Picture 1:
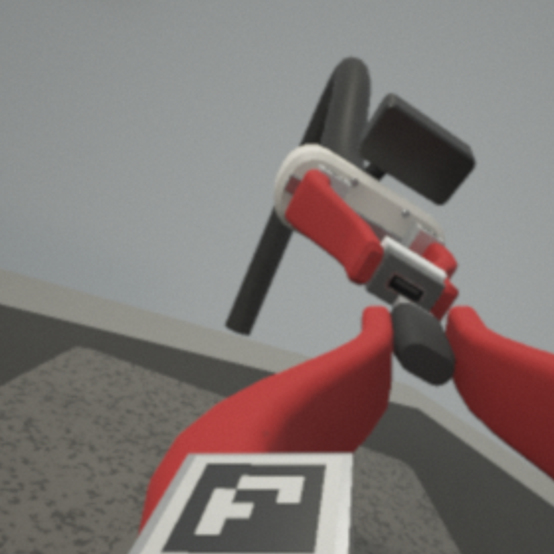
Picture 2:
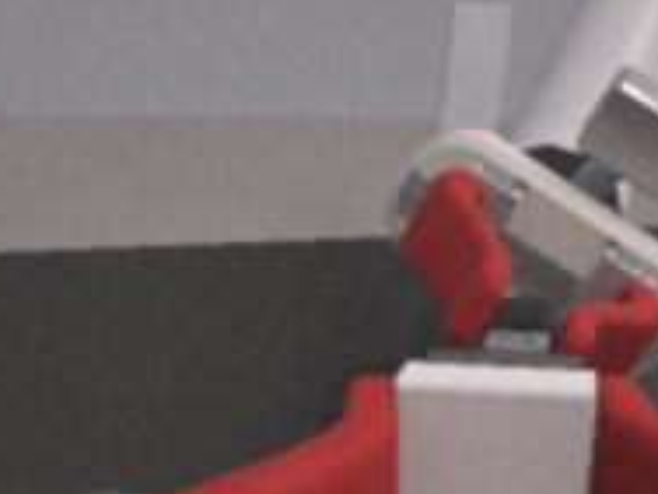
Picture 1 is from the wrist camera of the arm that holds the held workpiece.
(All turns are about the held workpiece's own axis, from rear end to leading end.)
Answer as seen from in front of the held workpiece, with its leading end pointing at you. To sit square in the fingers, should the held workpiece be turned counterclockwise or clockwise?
Clockwise

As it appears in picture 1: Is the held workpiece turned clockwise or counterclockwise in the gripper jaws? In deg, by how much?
31 degrees clockwise

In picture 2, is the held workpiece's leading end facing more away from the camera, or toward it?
Toward

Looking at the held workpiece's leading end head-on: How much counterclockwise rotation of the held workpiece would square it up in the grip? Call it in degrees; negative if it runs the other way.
-31
